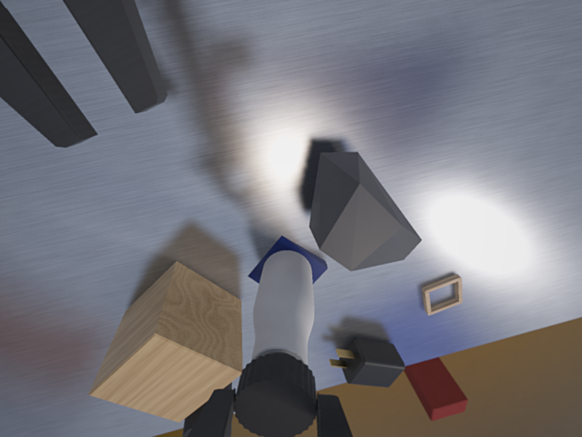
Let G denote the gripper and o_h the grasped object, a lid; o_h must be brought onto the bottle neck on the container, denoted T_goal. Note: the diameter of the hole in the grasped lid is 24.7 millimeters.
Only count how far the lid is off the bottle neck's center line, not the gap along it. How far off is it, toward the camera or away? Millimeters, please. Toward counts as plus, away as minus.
-1 mm

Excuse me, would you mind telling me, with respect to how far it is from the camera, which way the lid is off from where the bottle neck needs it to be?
Too far from the camera

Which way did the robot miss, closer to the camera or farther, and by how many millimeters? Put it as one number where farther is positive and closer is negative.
+1 mm
